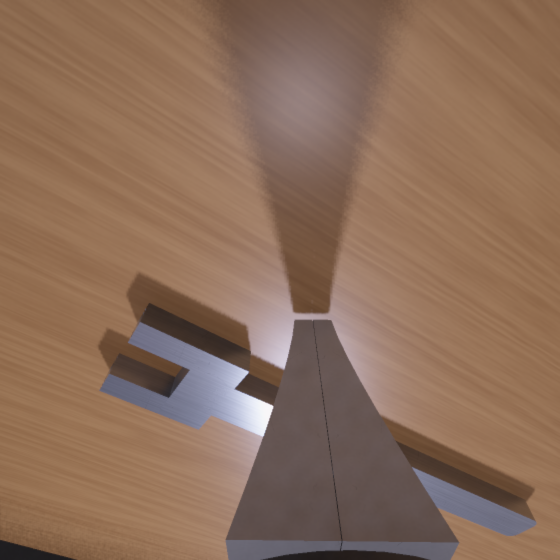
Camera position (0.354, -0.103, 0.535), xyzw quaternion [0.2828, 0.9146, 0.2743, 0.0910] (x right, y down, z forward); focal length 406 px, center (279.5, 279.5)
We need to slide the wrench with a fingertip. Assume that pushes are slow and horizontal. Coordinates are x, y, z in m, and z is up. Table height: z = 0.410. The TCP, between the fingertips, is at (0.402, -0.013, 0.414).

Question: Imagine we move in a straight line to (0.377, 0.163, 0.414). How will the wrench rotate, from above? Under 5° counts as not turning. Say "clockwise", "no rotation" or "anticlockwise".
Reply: no rotation
